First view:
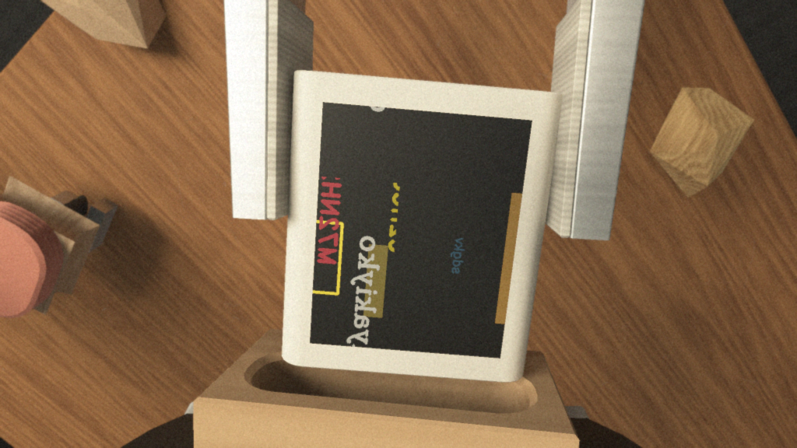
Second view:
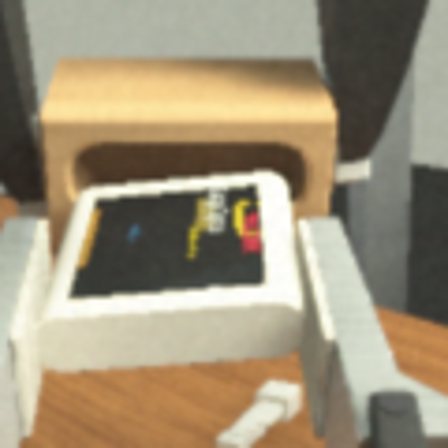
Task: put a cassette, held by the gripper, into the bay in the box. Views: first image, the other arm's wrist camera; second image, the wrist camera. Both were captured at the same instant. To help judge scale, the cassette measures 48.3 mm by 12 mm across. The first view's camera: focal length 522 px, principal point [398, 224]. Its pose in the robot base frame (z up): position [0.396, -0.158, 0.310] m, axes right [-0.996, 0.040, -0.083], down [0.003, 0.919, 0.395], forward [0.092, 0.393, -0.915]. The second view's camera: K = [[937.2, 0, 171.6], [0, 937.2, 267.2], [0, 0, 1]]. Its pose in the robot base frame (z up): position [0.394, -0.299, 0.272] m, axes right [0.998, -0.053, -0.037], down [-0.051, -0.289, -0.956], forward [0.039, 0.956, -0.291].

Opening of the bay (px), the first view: [388, 378]
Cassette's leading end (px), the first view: [402, 360]
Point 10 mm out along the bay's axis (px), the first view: [391, 328]
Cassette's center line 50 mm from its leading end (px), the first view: [426, 109]
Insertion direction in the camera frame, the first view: [-0.04, 0.99, 0.14]
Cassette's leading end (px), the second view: [180, 205]
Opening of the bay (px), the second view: [189, 179]
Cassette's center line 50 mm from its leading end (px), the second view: [169, 323]
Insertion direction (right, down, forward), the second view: [0.00, -0.53, 0.85]
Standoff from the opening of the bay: 1.3 mm
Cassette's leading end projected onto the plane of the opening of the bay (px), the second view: [180, 202]
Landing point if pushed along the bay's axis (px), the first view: [402, 366]
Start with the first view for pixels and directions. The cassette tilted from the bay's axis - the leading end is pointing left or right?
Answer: Left
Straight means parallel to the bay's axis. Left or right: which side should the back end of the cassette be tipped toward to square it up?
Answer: Left
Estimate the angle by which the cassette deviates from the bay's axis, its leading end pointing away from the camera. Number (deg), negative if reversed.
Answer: +3
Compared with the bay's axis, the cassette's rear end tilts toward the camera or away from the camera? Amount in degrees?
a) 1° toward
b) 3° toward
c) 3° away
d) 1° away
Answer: b
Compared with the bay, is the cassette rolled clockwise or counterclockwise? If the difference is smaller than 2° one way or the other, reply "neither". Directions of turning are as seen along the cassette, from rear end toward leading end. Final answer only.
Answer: Counterclockwise
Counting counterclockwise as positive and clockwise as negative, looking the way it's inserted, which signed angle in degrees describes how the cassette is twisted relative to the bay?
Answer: 7°
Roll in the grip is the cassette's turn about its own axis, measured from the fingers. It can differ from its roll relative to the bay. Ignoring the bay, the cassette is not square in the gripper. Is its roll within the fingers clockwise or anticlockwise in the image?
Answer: Anticlockwise
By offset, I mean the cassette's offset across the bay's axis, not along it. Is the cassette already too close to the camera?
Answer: No
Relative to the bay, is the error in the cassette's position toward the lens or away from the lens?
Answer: Away from the lens
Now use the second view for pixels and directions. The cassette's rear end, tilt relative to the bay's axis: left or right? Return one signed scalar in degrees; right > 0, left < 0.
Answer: -3
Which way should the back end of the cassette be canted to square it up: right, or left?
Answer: It should be canted right.
